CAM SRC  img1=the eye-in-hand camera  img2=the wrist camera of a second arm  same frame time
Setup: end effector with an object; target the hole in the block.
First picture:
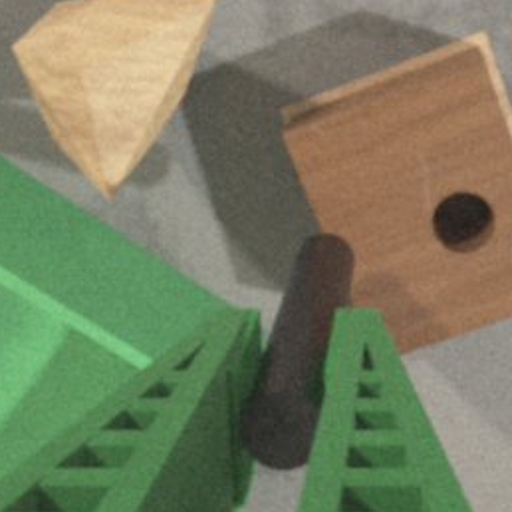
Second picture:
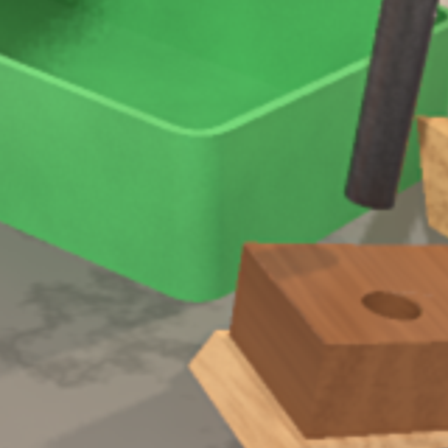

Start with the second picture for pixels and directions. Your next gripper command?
Move the object 0.79 cm to the right and 2.16 cm nearer to the camera. Then slide it straight in.
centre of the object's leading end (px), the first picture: (325, 261)
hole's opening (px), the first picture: (463, 223)
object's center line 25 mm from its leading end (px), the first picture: (313, 311)
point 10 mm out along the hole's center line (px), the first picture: (465, 239)
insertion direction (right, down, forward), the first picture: [0.00, -0.31, 0.95]
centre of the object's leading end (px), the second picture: (369, 198)
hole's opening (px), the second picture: (391, 304)
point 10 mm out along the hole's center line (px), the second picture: (403, 253)
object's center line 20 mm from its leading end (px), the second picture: (391, 92)
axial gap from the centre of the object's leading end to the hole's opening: 0.93 cm
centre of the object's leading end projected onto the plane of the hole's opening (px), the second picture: (359, 244)
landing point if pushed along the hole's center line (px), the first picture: (329, 245)
